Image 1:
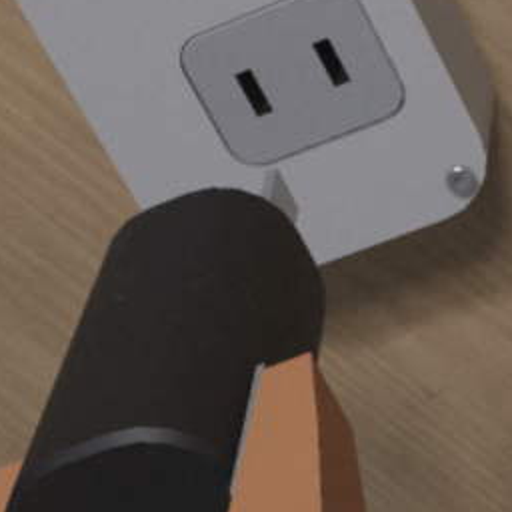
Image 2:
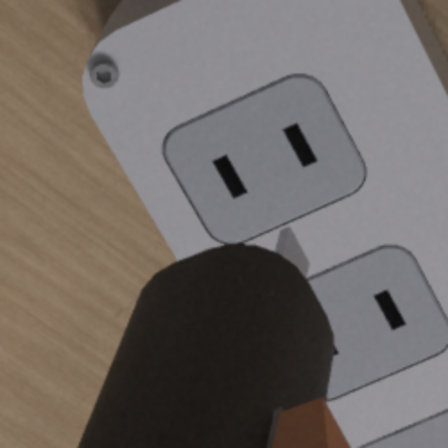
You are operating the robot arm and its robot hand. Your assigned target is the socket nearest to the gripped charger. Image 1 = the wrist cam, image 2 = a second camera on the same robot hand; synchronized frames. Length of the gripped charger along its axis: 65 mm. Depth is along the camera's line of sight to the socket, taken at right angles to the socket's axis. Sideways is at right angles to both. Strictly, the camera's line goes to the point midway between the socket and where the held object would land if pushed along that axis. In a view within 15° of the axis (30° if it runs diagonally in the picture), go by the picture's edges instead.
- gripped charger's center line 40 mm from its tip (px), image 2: x=208, y=425
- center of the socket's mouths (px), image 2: x=265, y=161
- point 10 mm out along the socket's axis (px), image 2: x=260, y=186
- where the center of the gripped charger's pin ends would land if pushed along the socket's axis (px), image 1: x=285, y=78
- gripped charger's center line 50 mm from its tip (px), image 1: x=170, y=450
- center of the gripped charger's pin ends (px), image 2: x=254, y=261
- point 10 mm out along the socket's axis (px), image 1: x=280, y=109
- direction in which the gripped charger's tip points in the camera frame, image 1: [0.01, -0.39, 0.92]
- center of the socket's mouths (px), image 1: x=292, y=77

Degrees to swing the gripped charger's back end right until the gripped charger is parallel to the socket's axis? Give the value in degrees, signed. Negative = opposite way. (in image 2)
3

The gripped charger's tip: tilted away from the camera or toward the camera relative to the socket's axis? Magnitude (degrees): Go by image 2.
toward, 2°

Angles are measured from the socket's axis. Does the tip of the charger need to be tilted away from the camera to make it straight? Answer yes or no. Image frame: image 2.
yes
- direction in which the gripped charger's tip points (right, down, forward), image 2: [0.01, -0.39, 0.92]
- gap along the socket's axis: 36.3 mm
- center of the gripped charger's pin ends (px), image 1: x=237, y=206
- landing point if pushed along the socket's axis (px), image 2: x=271, y=160
